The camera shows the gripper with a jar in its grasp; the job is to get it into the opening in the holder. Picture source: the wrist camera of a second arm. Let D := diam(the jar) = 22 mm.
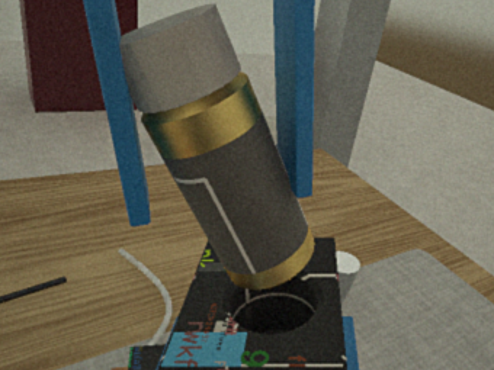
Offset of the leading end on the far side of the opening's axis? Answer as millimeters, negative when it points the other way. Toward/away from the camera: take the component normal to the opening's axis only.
-2.4
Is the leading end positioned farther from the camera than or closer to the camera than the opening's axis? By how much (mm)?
closer, 2.4 mm
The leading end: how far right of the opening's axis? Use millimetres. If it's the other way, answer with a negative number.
0.5
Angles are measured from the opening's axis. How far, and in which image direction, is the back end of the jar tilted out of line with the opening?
18° to the left
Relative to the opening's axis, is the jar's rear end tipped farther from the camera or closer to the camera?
closer
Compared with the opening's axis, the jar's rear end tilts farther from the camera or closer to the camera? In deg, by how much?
closer, 5°
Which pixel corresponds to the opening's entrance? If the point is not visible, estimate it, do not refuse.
(273, 296)
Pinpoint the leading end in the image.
(273, 260)
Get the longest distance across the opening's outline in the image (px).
90 px
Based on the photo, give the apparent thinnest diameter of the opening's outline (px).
60 px
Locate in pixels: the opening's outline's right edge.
(317, 293)
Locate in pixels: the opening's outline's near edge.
(274, 329)
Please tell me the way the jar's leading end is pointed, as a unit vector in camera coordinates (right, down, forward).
[0.30, 0.81, 0.50]
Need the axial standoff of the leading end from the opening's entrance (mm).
13.3 mm
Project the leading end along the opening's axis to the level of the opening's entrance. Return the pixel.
(275, 302)
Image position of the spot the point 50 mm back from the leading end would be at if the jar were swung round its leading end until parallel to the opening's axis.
(264, 49)
